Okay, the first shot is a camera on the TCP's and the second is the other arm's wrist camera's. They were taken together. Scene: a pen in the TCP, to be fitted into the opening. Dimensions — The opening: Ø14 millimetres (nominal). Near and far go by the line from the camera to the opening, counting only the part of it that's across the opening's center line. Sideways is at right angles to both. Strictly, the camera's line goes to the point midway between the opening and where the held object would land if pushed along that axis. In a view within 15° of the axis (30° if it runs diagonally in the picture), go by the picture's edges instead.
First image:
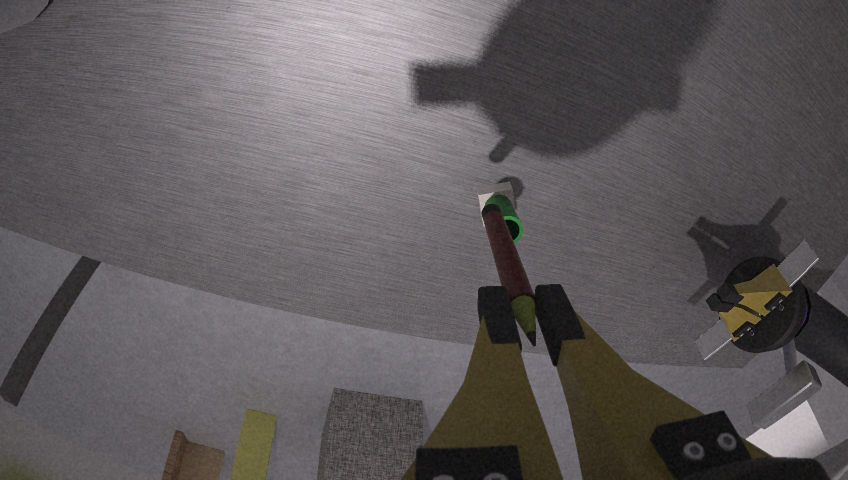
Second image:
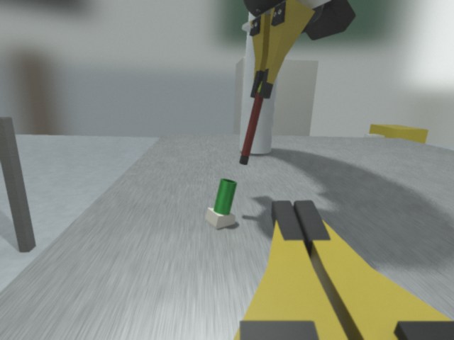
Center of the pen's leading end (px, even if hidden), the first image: (491,212)
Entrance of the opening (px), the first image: (507,231)
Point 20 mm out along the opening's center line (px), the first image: (513,247)
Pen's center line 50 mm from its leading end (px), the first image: (507,261)
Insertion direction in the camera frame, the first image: [0.02, -0.44, 0.90]
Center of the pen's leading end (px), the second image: (243,164)
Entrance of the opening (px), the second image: (228,180)
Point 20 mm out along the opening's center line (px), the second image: (233,162)
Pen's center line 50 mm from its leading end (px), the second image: (253,120)
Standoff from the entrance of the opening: 19 mm
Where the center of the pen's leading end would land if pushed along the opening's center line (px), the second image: (239,180)
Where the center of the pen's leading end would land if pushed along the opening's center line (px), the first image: (486,199)
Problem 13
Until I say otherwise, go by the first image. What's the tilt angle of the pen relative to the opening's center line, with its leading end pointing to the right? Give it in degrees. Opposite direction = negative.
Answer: 0
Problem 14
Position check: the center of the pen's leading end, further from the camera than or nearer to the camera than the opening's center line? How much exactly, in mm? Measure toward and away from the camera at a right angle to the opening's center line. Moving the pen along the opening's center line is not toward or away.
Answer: Nearer, 22 mm
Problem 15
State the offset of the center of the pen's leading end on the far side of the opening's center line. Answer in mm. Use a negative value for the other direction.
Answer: -22
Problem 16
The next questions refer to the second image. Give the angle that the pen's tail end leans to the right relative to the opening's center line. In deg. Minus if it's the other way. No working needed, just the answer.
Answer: 0
